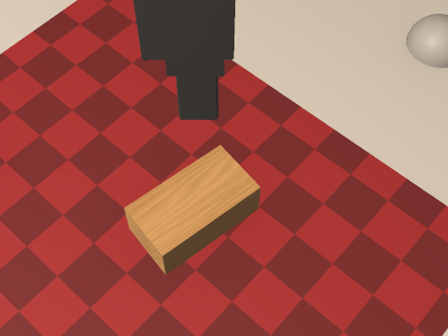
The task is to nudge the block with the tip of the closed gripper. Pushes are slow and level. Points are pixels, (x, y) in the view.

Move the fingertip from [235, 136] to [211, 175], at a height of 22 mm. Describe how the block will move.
It slides along with almost no turn.
